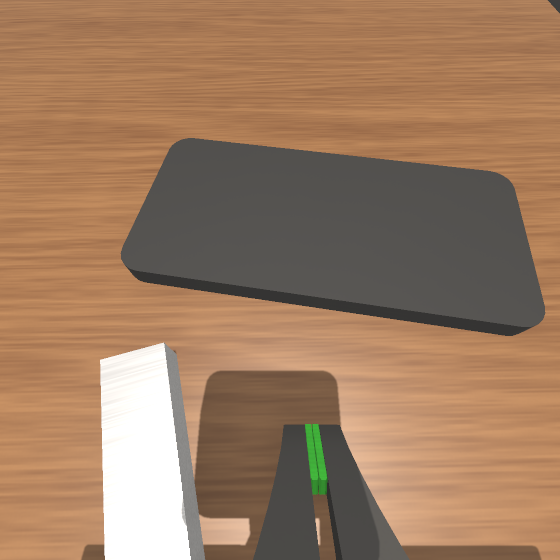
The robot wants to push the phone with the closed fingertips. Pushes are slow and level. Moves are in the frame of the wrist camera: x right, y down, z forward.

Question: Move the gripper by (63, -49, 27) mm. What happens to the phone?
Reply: It slides, and turns counterclockwise by about 15° (seen from above).
